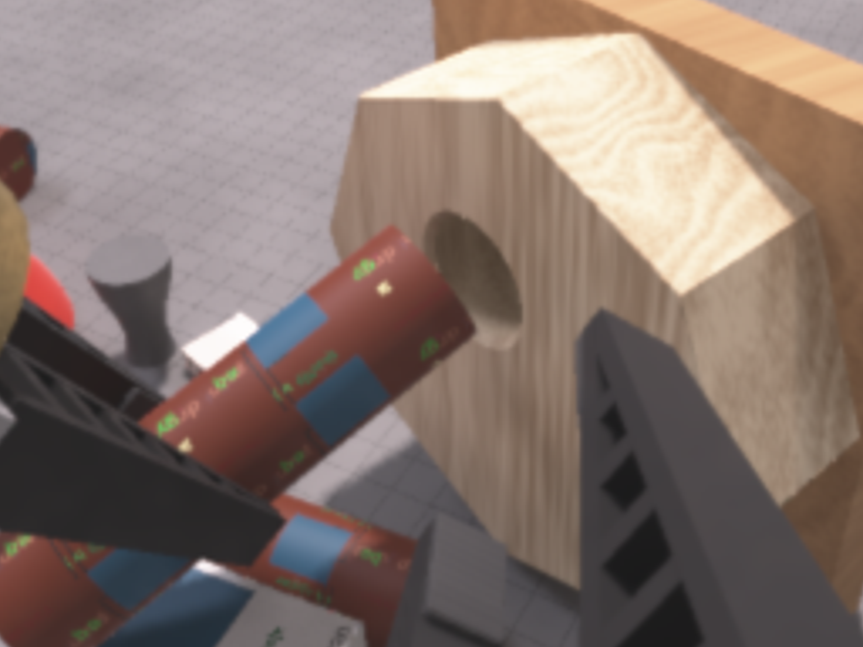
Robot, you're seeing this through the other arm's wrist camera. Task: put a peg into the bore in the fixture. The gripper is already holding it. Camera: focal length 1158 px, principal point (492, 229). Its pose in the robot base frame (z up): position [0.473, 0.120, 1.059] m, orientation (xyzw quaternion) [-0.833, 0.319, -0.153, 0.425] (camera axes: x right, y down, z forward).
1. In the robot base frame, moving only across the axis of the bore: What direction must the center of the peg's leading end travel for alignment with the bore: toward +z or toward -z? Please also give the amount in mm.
7.1 mm -z
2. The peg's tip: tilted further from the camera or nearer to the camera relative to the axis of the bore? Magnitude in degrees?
21° nearer
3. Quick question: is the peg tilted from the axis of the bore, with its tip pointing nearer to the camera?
Yes
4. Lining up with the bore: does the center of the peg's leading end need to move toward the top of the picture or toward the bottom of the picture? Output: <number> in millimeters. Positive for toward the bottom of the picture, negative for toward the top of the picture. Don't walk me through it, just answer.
4.6
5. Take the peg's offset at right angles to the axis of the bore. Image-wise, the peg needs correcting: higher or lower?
Lower
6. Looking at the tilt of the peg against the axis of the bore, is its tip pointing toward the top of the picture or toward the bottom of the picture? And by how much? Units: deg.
10° up
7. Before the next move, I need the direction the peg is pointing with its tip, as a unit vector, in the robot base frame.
[0.92, -0.12, 0.37]
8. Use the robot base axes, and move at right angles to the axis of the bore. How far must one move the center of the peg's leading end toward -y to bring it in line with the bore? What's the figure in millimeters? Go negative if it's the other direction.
-0.5
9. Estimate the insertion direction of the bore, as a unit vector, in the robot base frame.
[1.00, 0.00, 0.00]
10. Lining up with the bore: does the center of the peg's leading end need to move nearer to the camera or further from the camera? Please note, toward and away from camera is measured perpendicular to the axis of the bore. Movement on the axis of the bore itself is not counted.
Further
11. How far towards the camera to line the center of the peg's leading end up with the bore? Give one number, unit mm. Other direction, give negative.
-5.4
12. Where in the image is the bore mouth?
(471, 281)
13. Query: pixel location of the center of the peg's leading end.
(433, 279)
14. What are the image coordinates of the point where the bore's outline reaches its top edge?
(438, 221)
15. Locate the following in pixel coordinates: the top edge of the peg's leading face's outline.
(389, 225)
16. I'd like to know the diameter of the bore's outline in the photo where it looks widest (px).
136
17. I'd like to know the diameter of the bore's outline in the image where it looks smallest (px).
67
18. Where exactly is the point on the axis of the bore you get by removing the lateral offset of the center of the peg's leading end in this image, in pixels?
(433, 302)
